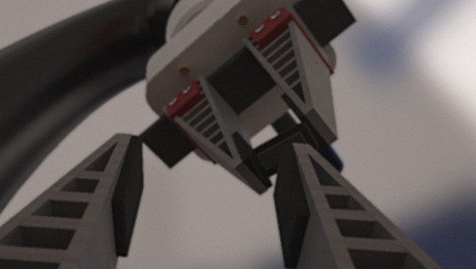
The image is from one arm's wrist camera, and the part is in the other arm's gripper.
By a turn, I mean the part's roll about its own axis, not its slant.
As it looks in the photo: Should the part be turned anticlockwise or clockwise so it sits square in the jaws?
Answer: anticlockwise

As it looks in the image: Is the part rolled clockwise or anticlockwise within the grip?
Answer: clockwise

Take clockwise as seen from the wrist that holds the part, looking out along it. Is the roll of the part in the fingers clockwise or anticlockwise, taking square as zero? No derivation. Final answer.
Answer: anticlockwise
